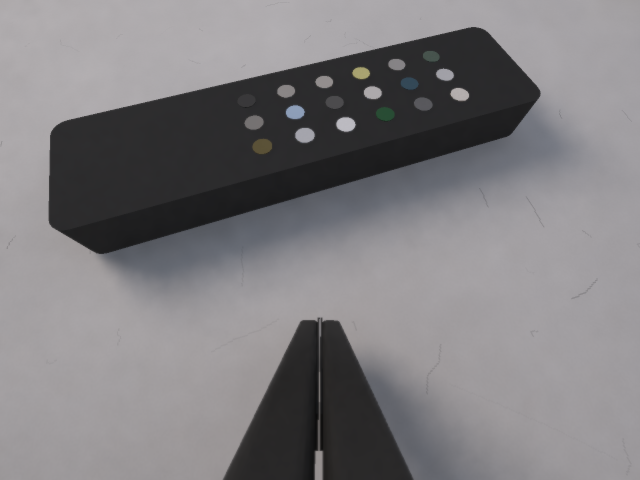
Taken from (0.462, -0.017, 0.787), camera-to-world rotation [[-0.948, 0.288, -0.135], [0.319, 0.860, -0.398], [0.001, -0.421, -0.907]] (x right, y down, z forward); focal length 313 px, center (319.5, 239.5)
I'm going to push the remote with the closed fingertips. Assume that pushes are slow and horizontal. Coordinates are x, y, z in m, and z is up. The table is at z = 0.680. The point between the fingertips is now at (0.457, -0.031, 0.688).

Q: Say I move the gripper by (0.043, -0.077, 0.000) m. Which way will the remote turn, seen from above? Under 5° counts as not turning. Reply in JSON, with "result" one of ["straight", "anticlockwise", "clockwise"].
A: {"result": "clockwise"}
